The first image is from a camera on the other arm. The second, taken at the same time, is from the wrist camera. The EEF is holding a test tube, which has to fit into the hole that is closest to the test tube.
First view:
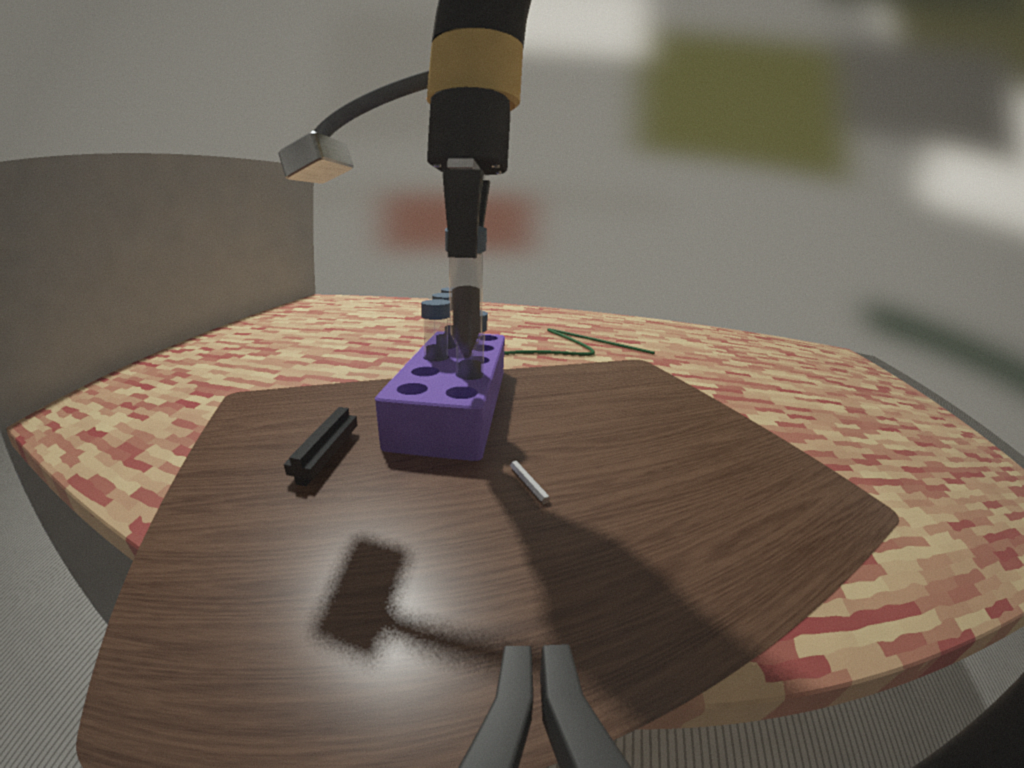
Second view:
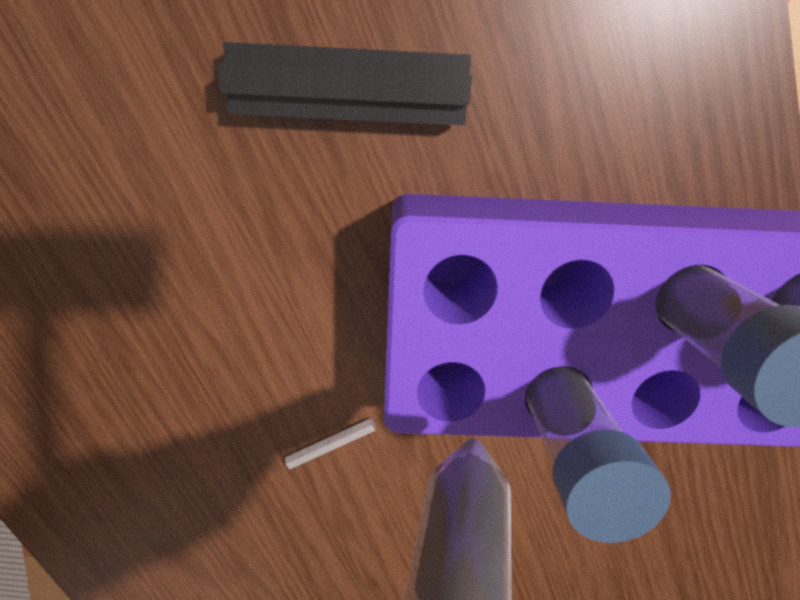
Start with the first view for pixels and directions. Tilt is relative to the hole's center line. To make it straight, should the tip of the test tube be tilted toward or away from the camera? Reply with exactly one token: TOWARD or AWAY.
TOWARD
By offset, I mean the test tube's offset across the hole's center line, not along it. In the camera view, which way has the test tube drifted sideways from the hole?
To the right
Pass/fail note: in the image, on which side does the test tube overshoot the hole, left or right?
Right
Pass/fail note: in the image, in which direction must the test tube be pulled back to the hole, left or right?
Left
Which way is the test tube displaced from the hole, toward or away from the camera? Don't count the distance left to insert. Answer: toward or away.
away
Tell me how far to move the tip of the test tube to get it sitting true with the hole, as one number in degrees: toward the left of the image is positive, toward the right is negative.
2°
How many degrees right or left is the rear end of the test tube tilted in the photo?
2° left.
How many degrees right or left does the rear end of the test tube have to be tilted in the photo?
2° right.
